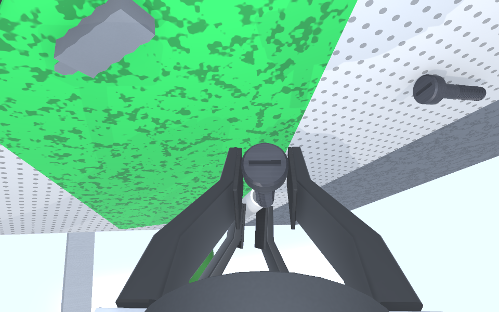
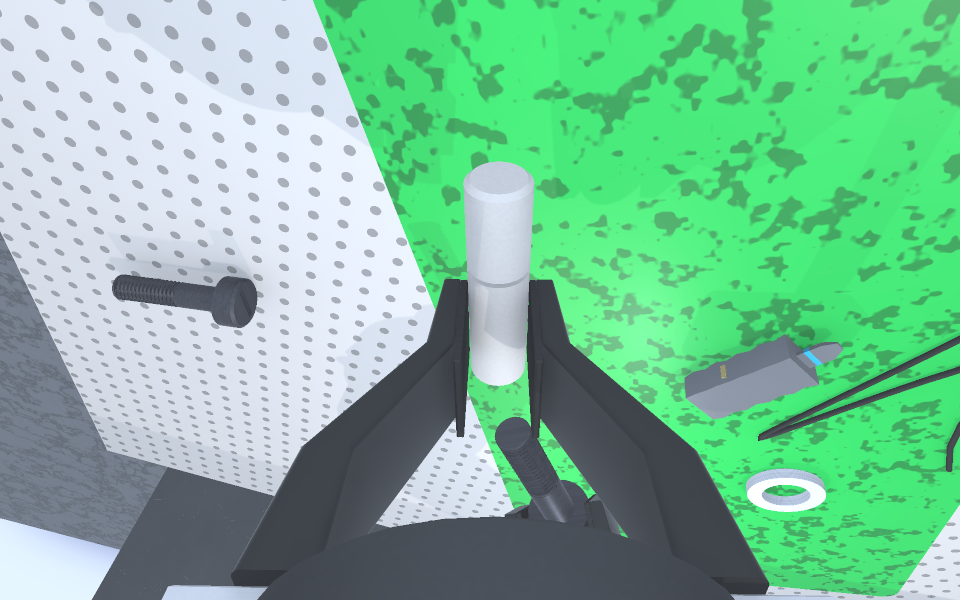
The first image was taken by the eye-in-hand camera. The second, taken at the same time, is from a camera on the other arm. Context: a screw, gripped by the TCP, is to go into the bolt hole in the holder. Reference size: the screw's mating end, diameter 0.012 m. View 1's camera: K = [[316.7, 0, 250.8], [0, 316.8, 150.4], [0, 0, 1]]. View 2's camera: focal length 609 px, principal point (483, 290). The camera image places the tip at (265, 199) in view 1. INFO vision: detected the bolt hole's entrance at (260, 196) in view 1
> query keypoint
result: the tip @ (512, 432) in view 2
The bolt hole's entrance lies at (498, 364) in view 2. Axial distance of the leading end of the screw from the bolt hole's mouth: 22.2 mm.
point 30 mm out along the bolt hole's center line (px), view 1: (275, 184)
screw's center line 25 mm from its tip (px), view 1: (265, 187)
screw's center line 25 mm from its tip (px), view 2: (536, 472)
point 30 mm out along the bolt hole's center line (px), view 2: (497, 423)
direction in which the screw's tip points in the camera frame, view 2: [-0.35, -0.68, -0.65]
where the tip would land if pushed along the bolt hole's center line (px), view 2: (513, 387)
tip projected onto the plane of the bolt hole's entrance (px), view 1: (254, 206)
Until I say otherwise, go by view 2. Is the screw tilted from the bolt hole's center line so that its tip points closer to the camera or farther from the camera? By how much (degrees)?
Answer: 1° closer
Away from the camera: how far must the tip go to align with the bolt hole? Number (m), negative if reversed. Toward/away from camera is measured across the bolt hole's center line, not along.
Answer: 0.008
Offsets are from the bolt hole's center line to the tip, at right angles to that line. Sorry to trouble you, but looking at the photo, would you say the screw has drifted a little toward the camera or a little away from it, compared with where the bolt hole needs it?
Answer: toward
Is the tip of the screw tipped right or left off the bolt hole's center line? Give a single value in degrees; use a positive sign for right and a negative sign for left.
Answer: -20
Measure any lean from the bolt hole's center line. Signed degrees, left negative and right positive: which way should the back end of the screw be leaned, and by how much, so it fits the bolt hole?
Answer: -20°
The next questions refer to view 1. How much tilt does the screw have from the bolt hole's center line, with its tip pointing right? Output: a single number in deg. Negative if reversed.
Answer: 20
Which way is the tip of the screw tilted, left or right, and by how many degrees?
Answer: Right, 20 degrees
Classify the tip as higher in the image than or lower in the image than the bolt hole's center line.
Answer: lower
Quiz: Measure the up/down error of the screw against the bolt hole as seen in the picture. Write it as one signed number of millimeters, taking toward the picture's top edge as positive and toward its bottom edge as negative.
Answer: -8 mm
